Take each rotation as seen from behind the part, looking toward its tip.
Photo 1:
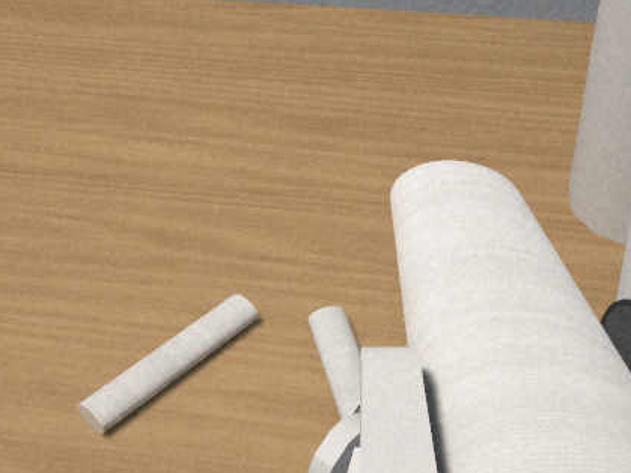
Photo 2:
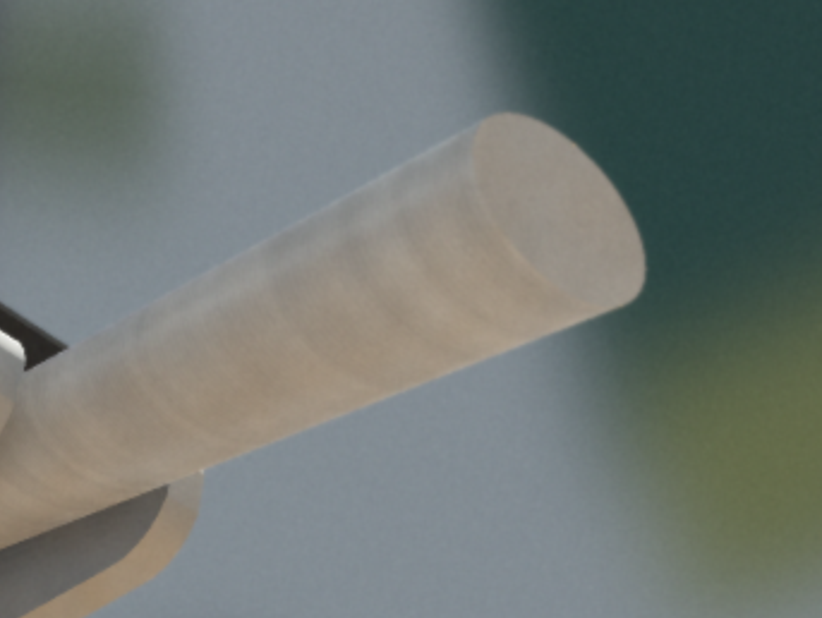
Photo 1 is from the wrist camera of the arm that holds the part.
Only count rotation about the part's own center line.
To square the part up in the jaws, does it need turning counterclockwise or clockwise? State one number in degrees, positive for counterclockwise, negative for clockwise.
8
